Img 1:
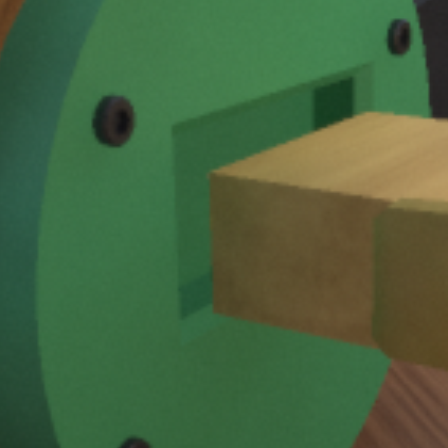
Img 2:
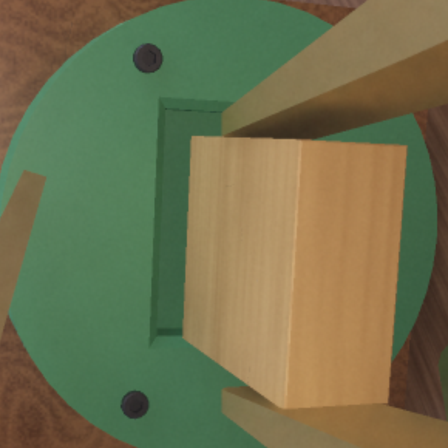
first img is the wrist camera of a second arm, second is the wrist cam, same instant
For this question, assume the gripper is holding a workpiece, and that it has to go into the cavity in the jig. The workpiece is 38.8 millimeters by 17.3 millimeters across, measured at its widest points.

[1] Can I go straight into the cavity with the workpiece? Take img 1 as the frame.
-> Yes. It's lined up and straight, so push it straight in.

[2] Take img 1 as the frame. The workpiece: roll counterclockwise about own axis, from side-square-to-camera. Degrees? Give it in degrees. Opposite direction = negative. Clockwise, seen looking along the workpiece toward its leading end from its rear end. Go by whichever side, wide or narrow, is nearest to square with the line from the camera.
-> 19
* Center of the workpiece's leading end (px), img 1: (295, 203)
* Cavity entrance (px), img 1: (286, 190)
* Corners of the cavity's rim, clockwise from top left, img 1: (182, 138), (366, 77), (365, 229), (190, 324)
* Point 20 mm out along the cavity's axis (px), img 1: (421, 211)
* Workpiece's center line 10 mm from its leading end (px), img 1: (362, 214)
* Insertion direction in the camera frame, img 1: [-0.86, -0.15, 0.49]
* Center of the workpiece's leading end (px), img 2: (228, 238)
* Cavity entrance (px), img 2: (219, 226)
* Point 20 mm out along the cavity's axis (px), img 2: (258, 238)
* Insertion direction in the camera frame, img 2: [-0.35, -0.14, 0.93]
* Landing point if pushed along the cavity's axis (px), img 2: (224, 237)
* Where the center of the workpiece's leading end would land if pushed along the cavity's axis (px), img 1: (277, 201)
